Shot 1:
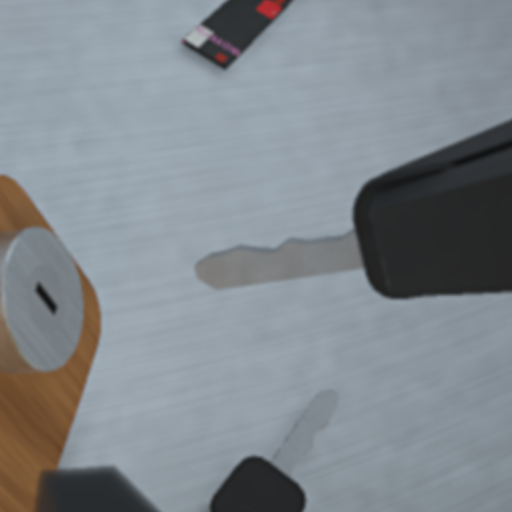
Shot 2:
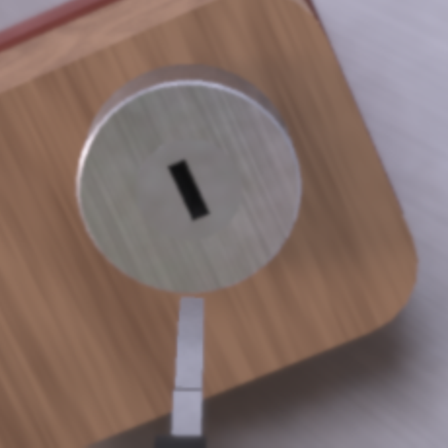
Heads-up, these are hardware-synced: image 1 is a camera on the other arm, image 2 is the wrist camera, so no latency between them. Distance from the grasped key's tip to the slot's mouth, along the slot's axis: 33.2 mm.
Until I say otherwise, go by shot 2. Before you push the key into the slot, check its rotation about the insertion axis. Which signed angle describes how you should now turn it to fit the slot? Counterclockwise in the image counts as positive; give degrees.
+24.0°

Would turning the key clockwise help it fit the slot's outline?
No.

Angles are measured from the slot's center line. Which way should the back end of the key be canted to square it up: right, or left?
It should be canted right.

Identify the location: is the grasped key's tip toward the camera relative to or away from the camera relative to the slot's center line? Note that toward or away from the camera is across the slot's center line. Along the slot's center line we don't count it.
Toward

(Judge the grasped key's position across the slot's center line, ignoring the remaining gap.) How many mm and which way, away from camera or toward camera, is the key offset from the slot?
1.0 mm toward the camera.

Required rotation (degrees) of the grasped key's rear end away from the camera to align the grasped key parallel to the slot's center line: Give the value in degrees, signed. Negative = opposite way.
-0.8
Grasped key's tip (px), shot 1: (197, 270)
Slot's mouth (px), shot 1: (46, 298)
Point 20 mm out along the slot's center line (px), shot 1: (134, 286)
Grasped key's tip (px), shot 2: (192, 308)
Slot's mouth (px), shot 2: (188, 190)
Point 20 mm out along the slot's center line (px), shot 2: (189, 258)
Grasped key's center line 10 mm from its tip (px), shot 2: (190, 366)
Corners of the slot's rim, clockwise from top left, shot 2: (166, 166), (185, 158), (210, 213), (192, 221)
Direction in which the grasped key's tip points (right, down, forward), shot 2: [0.04, -0.18, 0.98]
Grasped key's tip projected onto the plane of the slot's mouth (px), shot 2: (190, 182)
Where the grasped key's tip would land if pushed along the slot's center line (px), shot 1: (45, 293)

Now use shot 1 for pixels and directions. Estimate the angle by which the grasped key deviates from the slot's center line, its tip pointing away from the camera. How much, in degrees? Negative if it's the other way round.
1.2
